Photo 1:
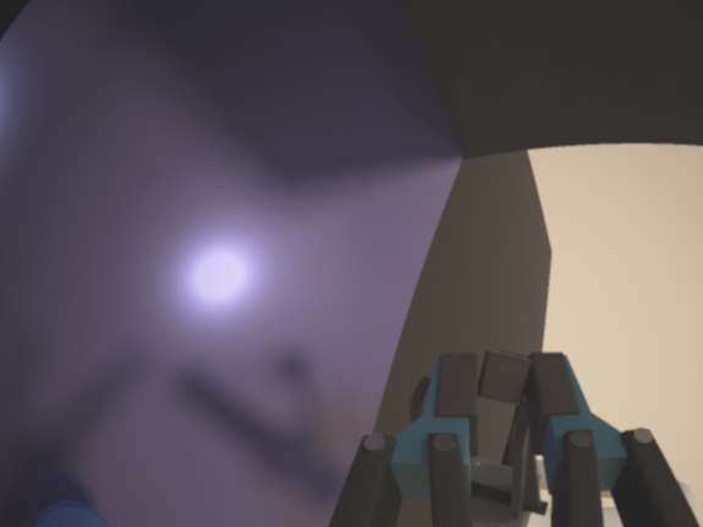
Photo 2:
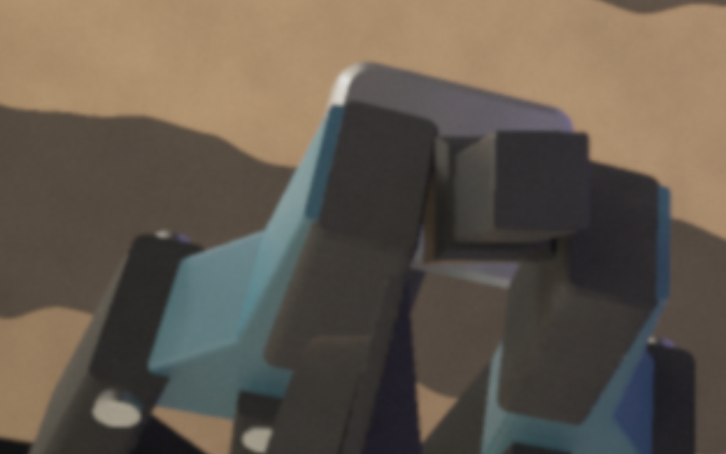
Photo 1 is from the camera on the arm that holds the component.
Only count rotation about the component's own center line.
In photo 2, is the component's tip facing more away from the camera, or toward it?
Toward
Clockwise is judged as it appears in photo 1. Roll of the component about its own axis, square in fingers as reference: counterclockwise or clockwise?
Clockwise
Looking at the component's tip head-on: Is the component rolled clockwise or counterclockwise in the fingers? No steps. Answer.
Counterclockwise
